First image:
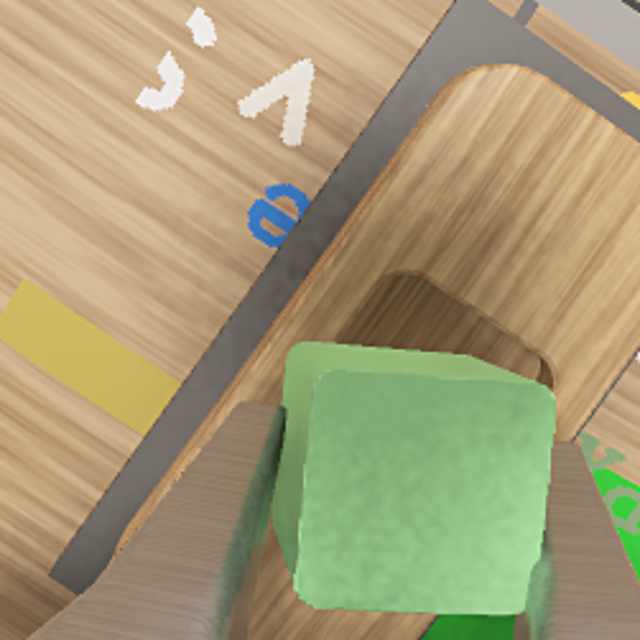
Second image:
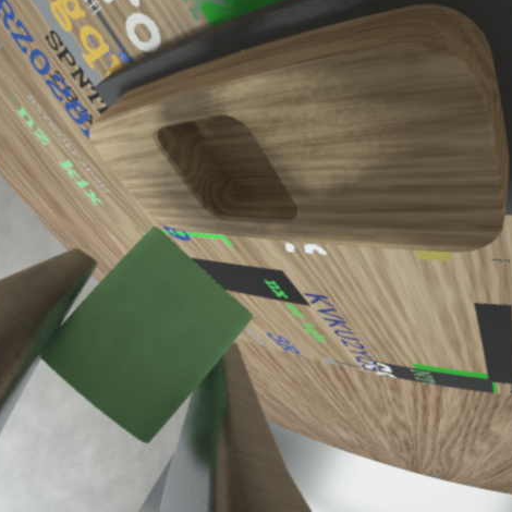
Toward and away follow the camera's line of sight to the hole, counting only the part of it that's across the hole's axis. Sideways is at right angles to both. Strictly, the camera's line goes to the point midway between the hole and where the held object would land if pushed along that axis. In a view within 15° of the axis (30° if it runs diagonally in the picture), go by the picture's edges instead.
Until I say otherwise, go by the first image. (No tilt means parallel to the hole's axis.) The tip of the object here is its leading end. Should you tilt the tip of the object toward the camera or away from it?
toward
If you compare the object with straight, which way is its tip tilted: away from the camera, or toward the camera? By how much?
Away from the camera, 7 degrees
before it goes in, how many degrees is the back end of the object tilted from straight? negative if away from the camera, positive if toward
+7°
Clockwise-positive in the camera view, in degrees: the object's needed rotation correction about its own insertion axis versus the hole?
29°
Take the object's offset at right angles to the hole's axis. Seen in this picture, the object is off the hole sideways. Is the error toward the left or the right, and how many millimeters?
Toward the left, 6.4 mm
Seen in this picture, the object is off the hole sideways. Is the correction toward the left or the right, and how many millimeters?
Toward the right, 6.4 mm
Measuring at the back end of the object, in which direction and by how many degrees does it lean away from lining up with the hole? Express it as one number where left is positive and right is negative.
-9°
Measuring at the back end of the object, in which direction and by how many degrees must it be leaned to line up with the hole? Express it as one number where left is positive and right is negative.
+9°
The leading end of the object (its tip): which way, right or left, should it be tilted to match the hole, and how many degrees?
Right, 9°
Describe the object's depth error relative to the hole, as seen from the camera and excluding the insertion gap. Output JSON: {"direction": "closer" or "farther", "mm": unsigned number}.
{"direction": "closer", "mm": 2.0}
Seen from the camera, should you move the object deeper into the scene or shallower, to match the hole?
Deeper
